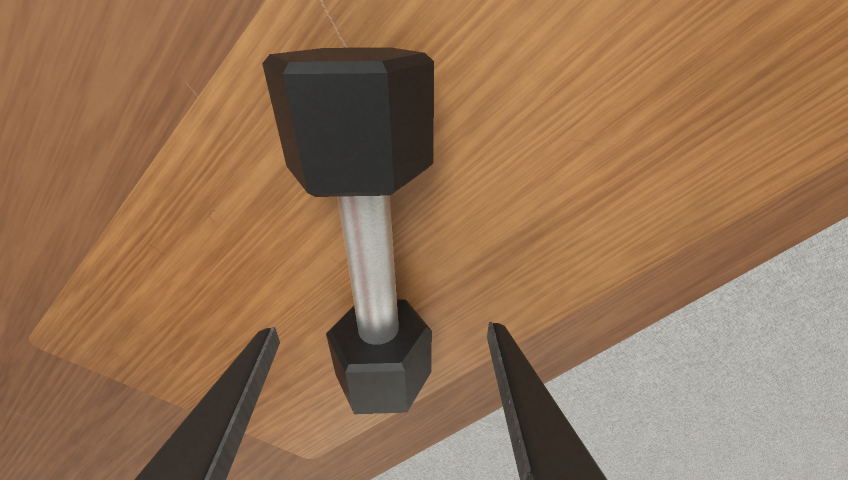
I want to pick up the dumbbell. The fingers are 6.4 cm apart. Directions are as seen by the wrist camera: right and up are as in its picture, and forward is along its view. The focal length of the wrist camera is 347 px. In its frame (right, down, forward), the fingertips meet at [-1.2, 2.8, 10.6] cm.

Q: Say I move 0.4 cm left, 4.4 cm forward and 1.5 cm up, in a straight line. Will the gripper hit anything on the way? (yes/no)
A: no

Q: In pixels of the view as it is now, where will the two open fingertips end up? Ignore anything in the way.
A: [311, 271] and [460, 268]

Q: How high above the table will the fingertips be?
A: 5.5 cm

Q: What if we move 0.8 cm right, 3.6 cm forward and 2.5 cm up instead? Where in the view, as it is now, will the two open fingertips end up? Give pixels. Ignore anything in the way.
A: [335, 248] and [491, 245]

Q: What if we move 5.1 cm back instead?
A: [140, 423] and [545, 410]

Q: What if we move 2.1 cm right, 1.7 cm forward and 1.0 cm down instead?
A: [356, 350] and [536, 346]

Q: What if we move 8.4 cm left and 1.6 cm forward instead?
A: [58, 321] and [243, 317]

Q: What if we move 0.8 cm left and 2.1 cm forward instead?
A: [278, 319] and [454, 314]

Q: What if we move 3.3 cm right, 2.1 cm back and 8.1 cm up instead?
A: [379, 24] and [637, 24]

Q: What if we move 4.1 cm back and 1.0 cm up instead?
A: [183, 343] and [527, 334]
